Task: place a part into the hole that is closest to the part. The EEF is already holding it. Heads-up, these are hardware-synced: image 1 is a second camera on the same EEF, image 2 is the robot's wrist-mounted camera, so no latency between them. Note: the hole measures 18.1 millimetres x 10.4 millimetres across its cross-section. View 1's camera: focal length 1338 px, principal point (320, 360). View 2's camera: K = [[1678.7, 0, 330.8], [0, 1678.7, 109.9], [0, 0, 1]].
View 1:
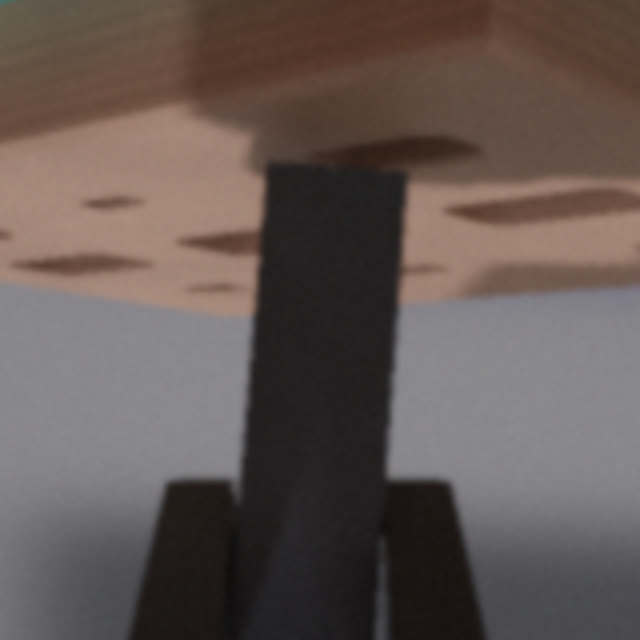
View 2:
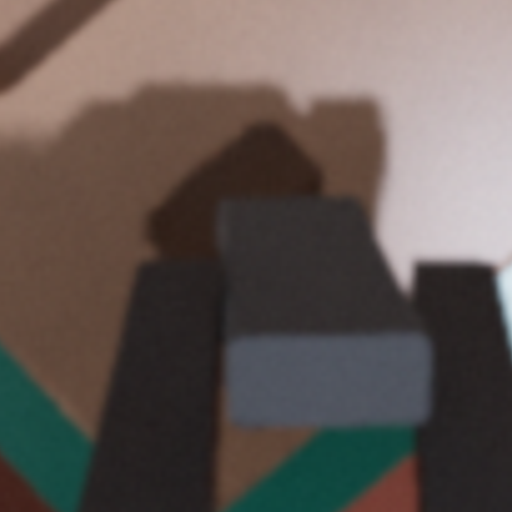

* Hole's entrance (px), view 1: (392, 157)
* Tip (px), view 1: (337, 173)
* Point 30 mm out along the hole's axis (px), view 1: (384, 449)
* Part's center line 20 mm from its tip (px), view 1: (321, 369)
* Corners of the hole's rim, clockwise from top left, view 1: (293, 158), (434, 133), (494, 155), (356, 177)
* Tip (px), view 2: (291, 229)
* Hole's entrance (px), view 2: (235, 207)
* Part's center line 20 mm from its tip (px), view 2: (303, 278)
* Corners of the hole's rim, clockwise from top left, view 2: (133, 227), (268, 111), (336, 188), (201, 303)
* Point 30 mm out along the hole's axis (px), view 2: (225, 275)
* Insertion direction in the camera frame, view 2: [-0.03, -0.13, 0.99]
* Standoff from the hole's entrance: 2.3 mm
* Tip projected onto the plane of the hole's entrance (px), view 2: (291, 224)
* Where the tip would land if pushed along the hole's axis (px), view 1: (337, 151)

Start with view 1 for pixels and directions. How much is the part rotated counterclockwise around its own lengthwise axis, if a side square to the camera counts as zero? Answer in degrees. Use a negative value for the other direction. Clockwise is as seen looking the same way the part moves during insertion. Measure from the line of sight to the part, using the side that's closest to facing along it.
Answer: 0

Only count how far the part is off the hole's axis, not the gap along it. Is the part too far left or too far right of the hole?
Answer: left

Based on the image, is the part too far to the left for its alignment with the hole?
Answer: Yes

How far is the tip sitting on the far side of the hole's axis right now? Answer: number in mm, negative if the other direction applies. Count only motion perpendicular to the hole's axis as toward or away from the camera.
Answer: -1.9

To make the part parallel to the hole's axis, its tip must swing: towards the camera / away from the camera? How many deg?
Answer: 1° towards

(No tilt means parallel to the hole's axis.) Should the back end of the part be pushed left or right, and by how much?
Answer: Right, 3°

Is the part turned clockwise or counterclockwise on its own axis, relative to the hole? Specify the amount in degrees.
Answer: 41° clockwise
